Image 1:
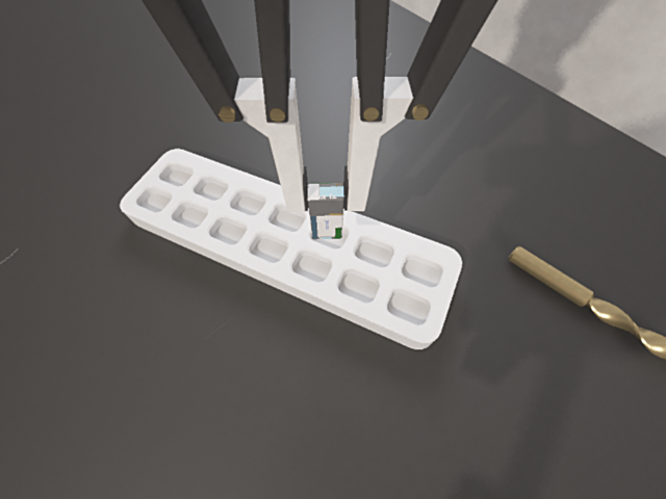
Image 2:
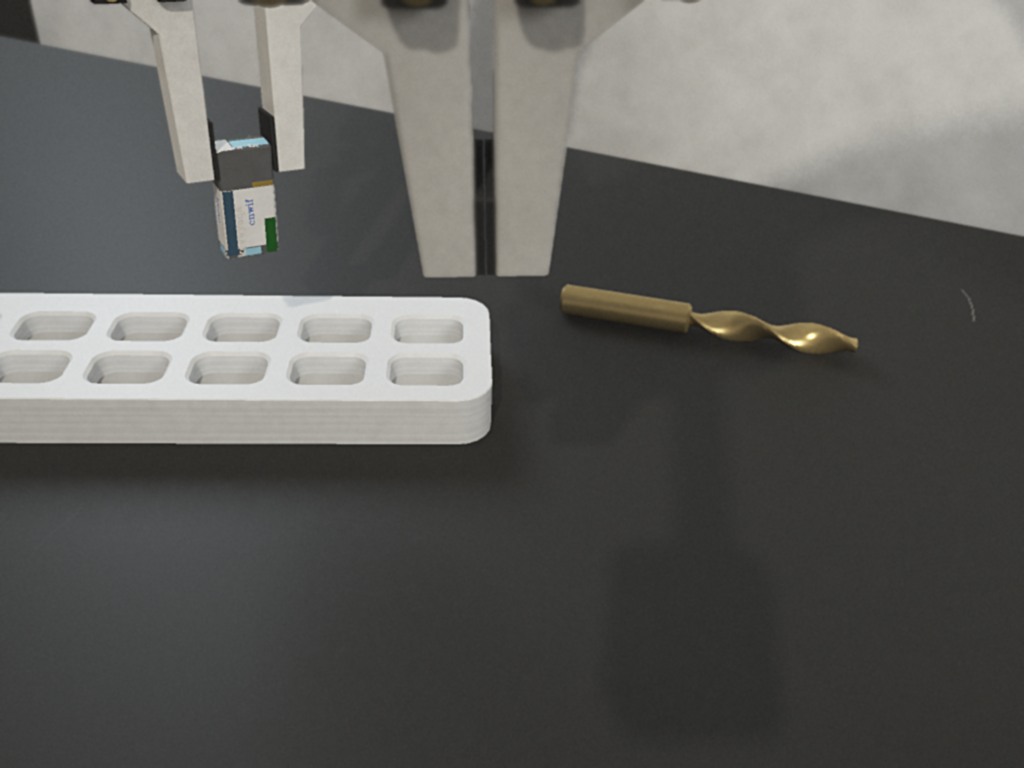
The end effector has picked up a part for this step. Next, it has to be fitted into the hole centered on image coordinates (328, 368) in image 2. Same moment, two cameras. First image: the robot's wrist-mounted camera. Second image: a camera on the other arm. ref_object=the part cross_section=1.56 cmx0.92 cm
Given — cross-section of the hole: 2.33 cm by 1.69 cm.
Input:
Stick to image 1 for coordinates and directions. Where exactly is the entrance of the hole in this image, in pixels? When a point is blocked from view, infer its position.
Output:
(358, 284)
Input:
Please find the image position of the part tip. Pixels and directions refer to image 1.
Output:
(326, 231)
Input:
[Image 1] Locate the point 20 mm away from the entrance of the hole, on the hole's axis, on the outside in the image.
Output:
(360, 270)
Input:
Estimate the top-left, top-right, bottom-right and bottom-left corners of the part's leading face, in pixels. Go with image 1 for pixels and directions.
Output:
(312, 225), (341, 224), (341, 238), (312, 239)
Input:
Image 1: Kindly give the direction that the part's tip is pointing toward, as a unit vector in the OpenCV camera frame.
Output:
[0.00, 0.48, 0.88]
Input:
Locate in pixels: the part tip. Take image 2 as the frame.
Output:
(249, 249)
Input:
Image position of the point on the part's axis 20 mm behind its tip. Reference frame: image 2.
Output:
(243, 185)
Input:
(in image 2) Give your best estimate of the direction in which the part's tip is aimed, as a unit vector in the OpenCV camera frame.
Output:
[-0.06, 0.83, 0.55]
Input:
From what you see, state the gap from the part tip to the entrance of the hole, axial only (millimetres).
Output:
39.1
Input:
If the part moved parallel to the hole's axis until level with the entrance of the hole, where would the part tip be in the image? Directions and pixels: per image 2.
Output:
(263, 359)
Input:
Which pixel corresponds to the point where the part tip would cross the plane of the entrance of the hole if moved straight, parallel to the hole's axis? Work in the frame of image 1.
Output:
(329, 265)
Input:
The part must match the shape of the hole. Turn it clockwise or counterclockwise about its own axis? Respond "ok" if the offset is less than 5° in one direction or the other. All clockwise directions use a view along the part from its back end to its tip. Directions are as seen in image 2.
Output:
Clockwise
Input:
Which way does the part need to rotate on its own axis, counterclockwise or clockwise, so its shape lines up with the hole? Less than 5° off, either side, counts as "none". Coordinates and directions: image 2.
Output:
Clockwise
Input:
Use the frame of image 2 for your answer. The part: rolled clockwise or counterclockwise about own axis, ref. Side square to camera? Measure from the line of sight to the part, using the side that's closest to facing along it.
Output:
Counterclockwise
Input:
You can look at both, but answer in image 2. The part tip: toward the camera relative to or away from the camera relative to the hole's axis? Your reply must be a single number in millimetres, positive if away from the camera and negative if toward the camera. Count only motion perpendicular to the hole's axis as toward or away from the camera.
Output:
8.5
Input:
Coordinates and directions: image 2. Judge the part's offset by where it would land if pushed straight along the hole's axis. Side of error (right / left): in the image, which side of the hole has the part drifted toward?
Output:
Left
